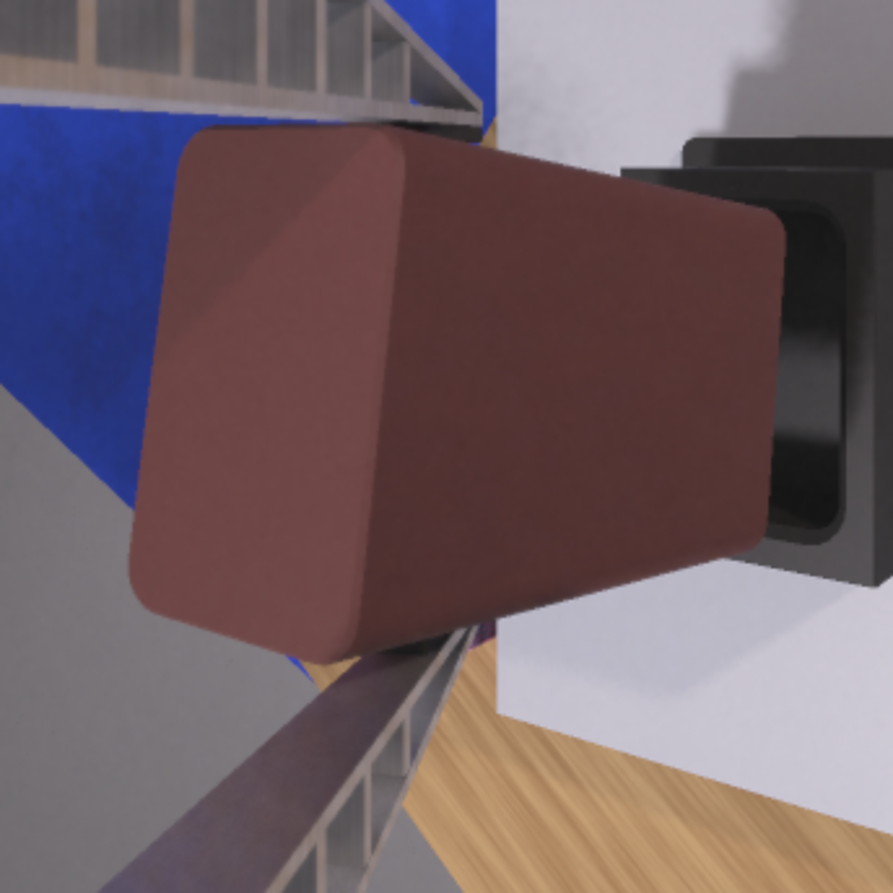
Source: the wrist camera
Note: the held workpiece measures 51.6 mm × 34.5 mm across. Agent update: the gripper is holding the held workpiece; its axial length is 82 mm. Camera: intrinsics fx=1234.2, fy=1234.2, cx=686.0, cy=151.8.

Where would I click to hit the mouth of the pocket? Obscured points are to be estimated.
(739, 365)

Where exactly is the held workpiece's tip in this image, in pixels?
(680, 369)

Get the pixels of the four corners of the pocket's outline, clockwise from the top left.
(651, 207), (835, 212), (835, 538), (651, 505)

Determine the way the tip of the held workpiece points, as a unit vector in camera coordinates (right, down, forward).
[0.52, 0.14, 0.84]

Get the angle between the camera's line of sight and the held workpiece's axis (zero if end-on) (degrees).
32°

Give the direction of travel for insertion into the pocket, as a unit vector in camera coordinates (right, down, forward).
[0.52, 0.00, 0.85]

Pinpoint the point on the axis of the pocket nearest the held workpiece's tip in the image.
(684, 382)

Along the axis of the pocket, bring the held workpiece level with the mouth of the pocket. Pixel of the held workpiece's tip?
(735, 353)

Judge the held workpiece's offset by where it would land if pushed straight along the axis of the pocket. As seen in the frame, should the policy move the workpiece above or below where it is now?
Below

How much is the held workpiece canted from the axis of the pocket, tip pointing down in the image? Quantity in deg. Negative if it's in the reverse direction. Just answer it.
8

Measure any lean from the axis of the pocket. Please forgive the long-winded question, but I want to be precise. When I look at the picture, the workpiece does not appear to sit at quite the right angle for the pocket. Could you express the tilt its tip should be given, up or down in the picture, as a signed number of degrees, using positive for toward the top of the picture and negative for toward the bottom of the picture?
+8°

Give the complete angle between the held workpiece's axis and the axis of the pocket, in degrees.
8°

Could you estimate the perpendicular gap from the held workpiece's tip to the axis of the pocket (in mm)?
2 mm
